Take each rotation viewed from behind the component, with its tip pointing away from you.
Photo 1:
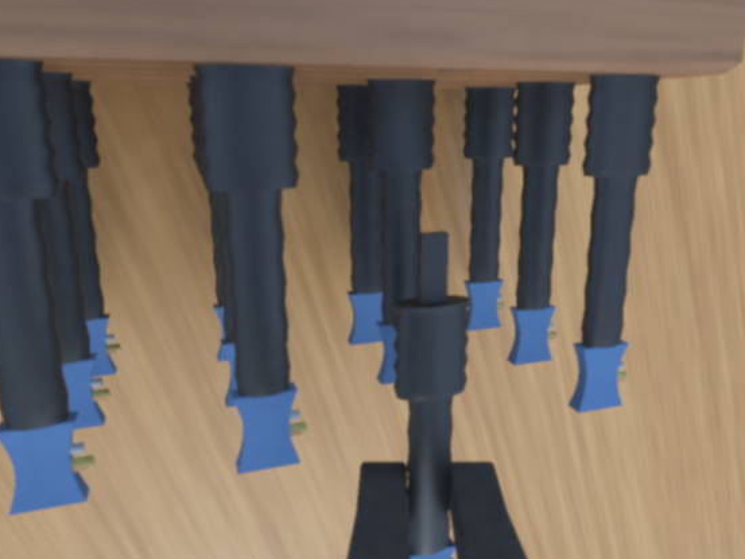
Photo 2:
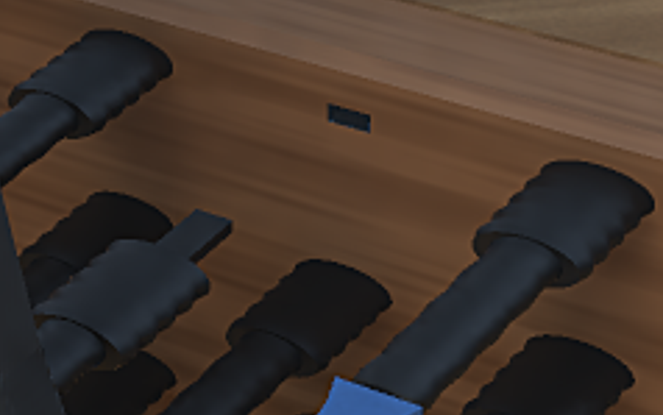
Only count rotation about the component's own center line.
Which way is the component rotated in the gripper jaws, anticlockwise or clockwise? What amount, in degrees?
Clockwise, 19°
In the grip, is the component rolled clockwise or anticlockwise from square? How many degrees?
Clockwise, 19°
